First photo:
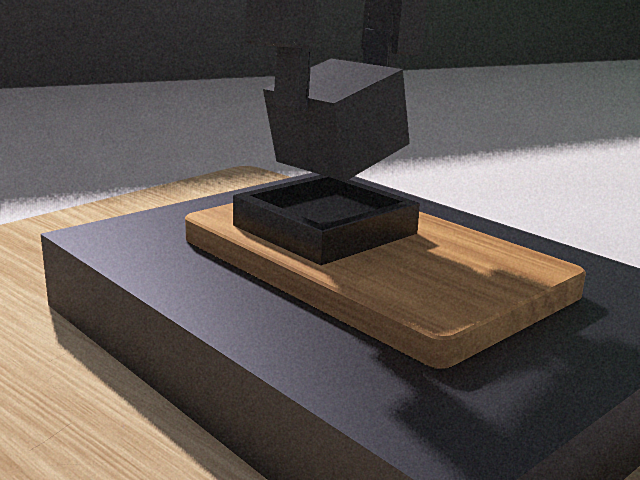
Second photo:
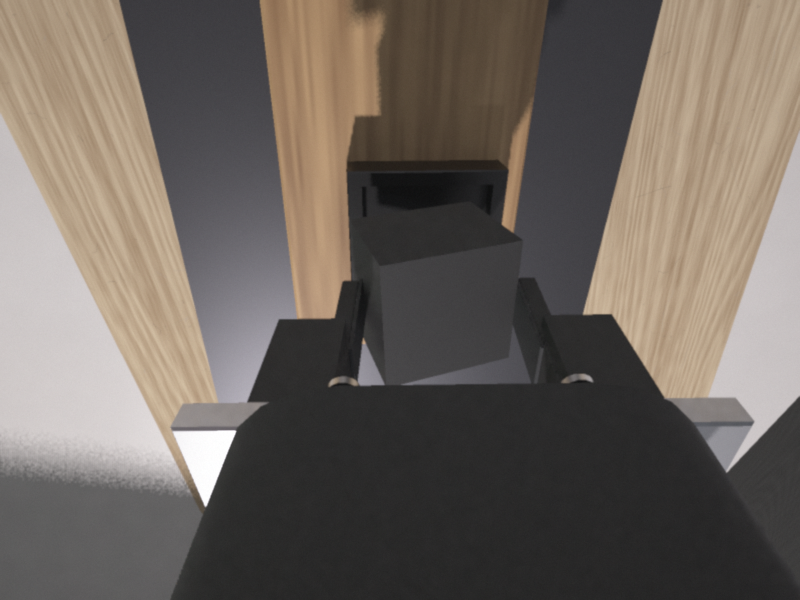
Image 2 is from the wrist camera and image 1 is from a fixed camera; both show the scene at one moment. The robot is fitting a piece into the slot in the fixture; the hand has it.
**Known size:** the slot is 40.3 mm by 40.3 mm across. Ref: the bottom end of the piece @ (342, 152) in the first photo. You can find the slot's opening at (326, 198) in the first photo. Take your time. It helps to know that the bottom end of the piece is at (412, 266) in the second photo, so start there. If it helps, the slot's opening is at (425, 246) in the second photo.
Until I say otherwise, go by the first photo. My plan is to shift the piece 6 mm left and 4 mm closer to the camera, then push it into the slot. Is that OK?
No. Tilt the piece's tail end 10° right and 9° farther from the camera, pivoting on its leading end. Turn it 2° clockwise, as seen from its tail end. Then make that move, and guide it straight in.
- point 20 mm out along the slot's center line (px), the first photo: (327, 145)
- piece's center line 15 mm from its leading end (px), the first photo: (337, 114)
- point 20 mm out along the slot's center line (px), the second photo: (435, 275)
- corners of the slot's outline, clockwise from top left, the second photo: (361, 186), (493, 184), (480, 298), (364, 302)
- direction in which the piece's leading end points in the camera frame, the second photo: [-0.32, -0.49, 0.81]
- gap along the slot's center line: 17 mm
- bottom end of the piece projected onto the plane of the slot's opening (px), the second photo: (406, 243)
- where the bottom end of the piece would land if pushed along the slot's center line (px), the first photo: (340, 196)
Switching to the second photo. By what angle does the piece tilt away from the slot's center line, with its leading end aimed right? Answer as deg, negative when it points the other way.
-12
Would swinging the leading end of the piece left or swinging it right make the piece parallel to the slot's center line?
right
